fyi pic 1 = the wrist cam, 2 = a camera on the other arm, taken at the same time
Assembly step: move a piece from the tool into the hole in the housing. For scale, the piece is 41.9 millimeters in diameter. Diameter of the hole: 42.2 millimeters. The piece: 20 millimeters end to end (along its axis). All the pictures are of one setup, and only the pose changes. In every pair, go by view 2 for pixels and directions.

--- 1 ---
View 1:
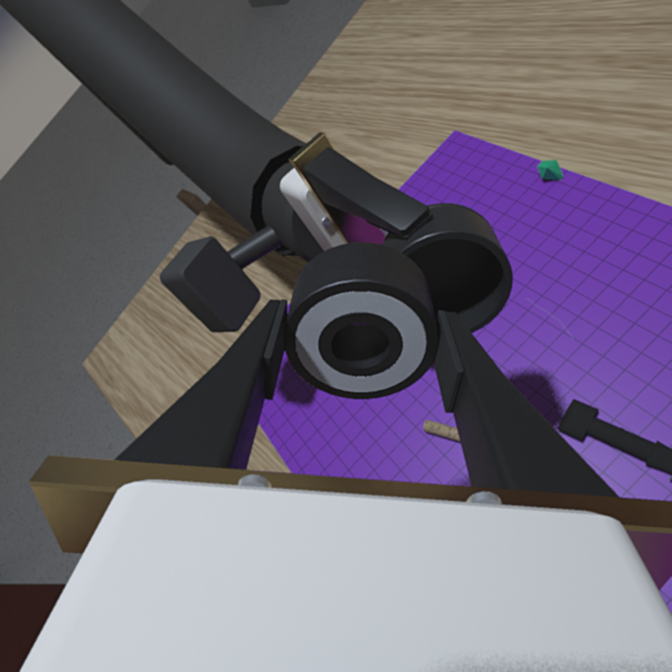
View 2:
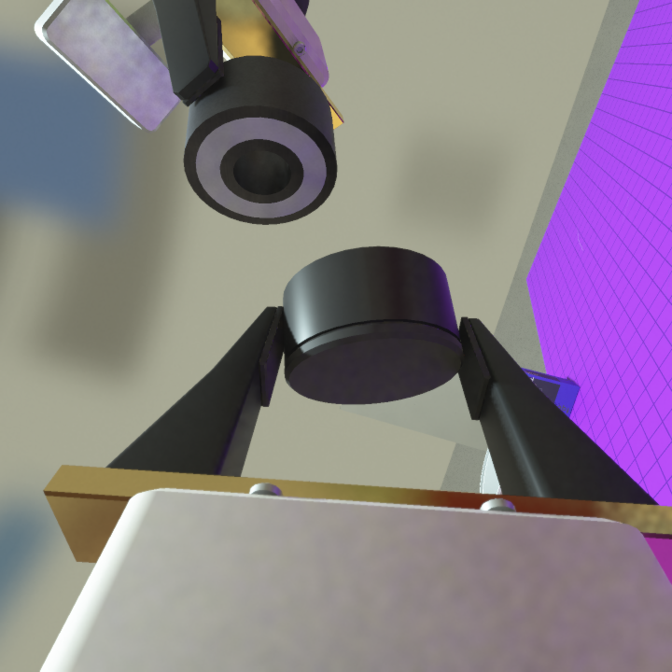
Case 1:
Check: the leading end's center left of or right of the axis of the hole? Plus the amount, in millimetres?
Left, 27 mm

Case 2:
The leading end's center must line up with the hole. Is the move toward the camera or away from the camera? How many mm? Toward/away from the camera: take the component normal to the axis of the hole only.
Away, 21 mm

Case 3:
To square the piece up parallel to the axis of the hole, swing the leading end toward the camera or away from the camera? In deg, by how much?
0.0 degrees
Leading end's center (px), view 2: (262, 174)
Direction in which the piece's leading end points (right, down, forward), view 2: [0.07, 0.89, -0.45]

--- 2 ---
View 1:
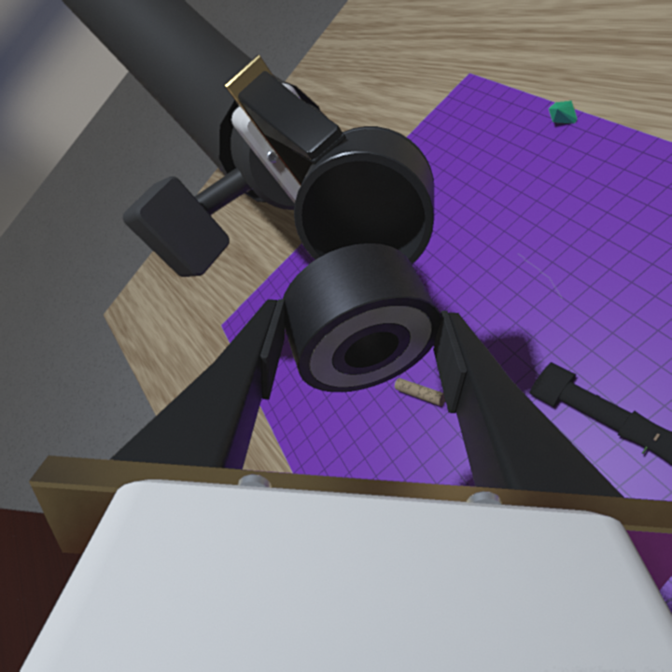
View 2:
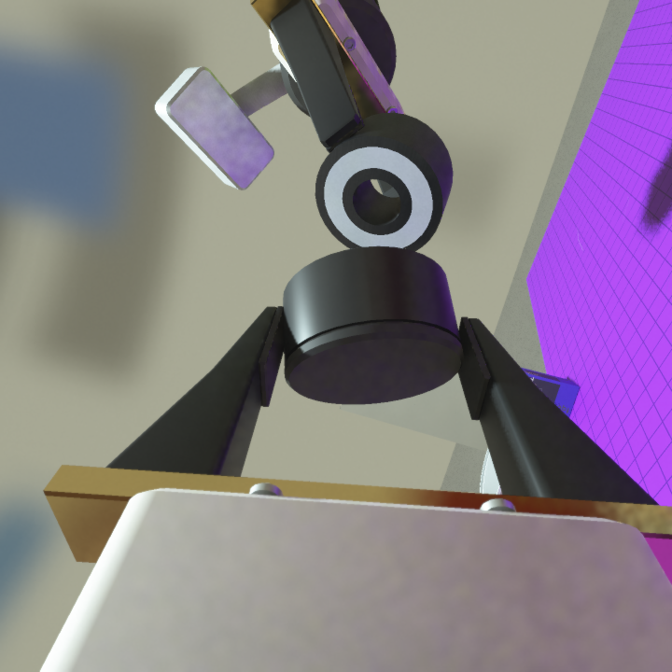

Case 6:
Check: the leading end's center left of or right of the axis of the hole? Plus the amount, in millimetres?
Right, 7 mm

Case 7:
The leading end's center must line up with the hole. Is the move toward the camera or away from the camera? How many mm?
Away, 3 mm

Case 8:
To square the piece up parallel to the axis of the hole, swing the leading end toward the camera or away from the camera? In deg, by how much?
Away, 21.4 degrees
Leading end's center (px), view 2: (376, 203)
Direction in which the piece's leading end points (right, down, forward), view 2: [-0.33, 0.67, -0.66]

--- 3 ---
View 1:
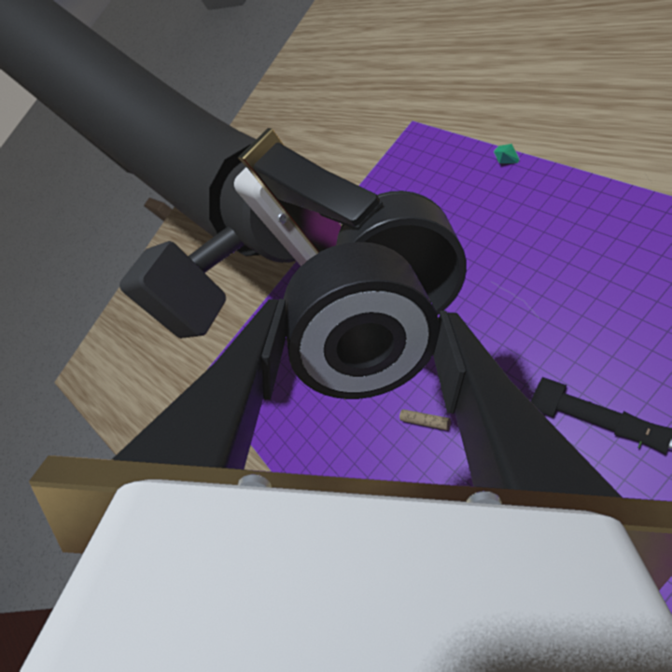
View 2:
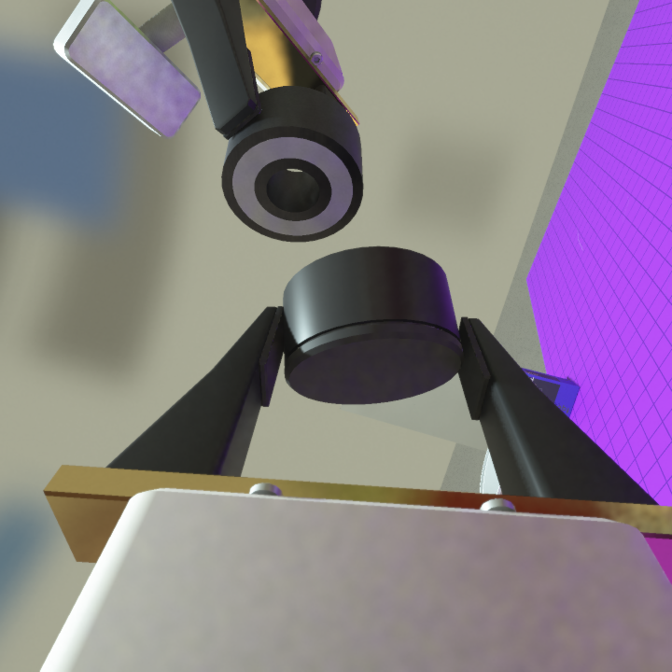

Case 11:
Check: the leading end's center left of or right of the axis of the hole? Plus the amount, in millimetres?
Left, 19 mm

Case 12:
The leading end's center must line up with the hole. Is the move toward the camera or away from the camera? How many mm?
Away, 13 mm

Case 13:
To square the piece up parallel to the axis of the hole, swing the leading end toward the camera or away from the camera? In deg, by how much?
Away, 6.3 degrees
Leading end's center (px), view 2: (293, 191)
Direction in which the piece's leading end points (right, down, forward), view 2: [0.00, 0.84, -0.55]

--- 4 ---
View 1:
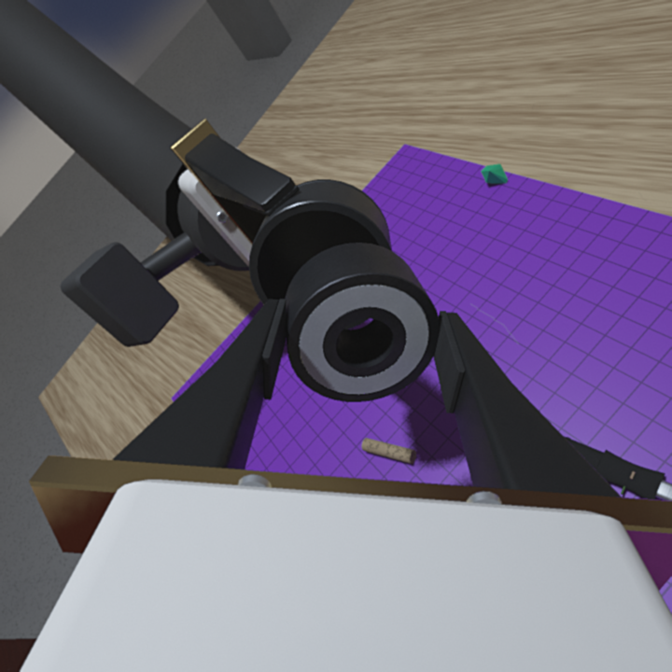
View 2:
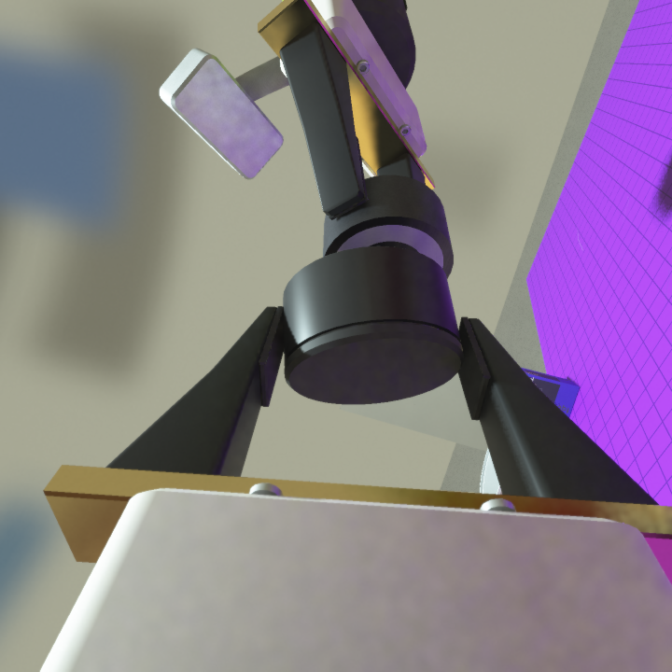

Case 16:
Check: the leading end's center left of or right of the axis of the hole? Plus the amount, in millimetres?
Right, 8 mm

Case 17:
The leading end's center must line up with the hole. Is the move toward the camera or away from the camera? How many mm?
Toward, 8 mm

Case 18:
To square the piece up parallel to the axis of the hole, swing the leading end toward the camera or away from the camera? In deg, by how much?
Away, 9.5 degrees
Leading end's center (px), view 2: (387, 268)
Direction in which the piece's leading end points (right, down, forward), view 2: [-0.01, 0.81, -0.59]

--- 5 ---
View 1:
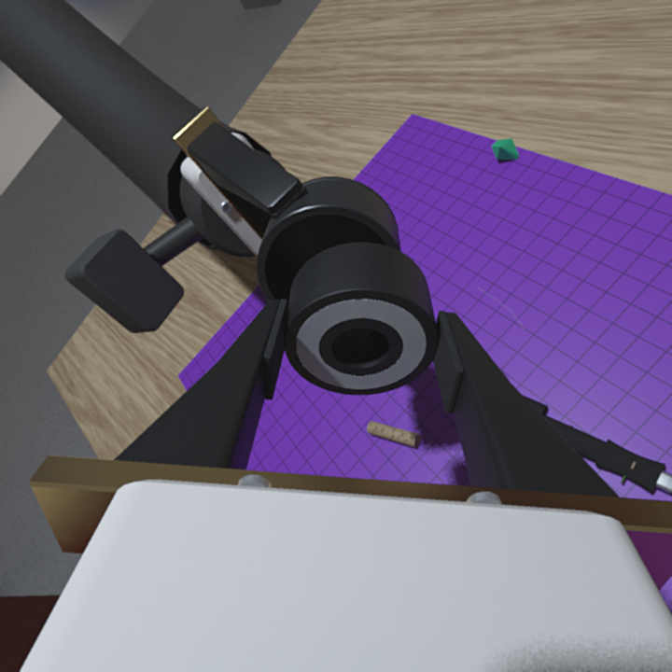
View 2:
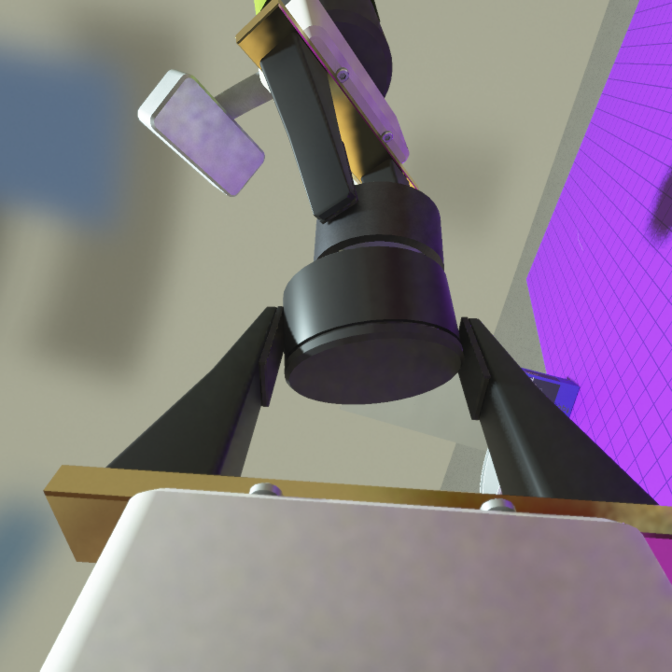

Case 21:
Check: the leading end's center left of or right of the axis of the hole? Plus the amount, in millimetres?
Right, 5 mm

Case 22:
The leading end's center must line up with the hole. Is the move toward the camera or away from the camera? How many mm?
Toward, 9 mm

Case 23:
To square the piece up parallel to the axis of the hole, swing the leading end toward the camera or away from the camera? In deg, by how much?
Toward, 0.8 degrees
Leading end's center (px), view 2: (377, 275)
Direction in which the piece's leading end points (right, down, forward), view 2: [-0.04, 0.90, -0.43]

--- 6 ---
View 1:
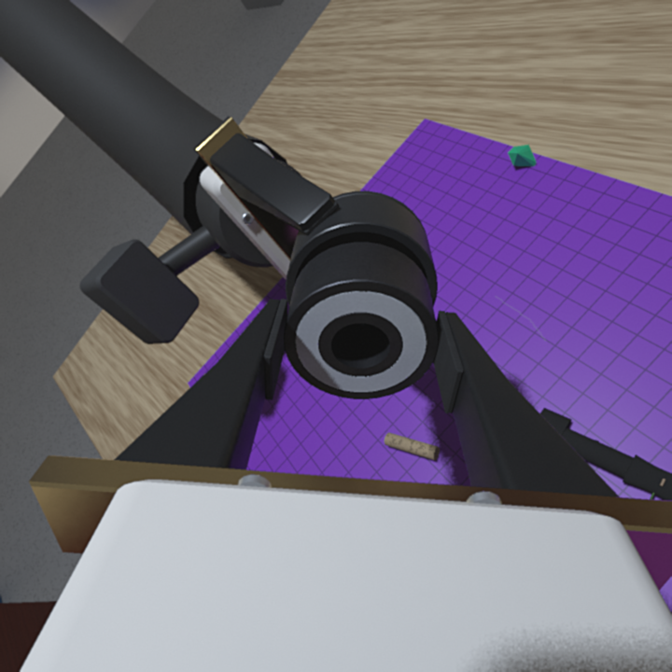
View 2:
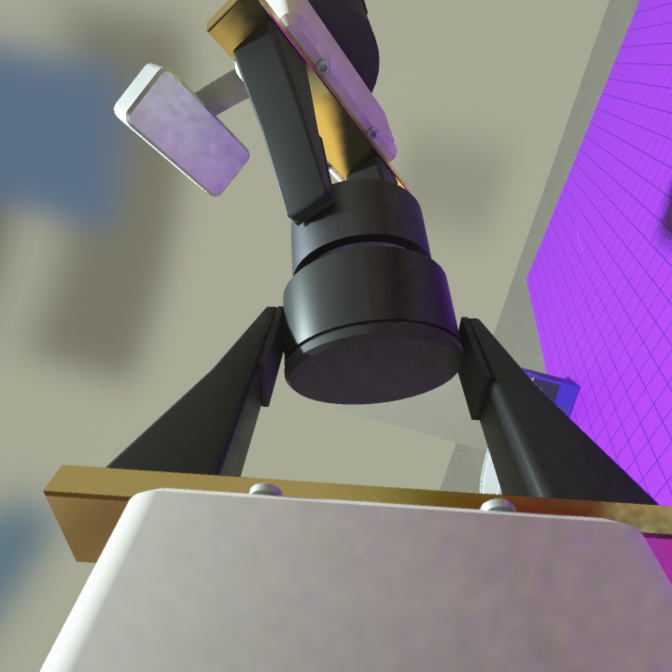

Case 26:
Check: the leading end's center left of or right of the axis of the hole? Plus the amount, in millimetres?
0 mm

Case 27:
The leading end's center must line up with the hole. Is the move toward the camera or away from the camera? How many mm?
0 mm

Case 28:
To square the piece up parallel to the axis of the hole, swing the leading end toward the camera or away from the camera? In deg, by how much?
0.0 degrees
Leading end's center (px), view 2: (362, 279)
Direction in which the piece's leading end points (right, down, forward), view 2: [0.07, 0.89, -0.45]
